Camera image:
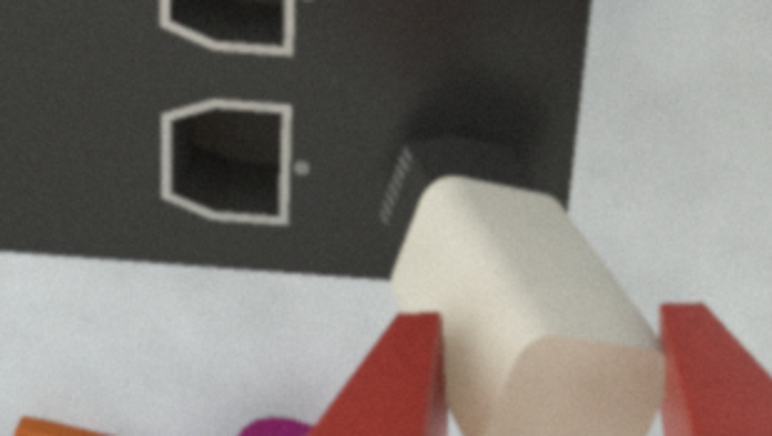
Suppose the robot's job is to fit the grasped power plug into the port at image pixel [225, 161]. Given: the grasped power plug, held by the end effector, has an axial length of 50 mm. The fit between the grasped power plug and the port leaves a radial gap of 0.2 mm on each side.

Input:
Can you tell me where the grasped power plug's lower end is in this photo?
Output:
(441, 187)
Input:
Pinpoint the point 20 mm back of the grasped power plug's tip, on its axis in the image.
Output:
(487, 264)
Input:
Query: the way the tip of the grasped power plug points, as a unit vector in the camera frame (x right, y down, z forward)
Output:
[-0.31, -0.38, 0.87]
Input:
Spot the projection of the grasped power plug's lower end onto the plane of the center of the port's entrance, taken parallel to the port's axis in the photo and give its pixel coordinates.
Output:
(442, 177)
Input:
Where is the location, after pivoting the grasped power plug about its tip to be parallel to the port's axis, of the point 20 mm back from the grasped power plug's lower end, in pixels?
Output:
(434, 264)
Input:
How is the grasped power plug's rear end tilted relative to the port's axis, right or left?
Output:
Right
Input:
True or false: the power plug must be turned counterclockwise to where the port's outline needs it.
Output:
True
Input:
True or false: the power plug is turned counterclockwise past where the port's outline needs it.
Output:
False
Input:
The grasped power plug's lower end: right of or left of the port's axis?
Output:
Right
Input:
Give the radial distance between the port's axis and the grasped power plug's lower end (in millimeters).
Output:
29.1
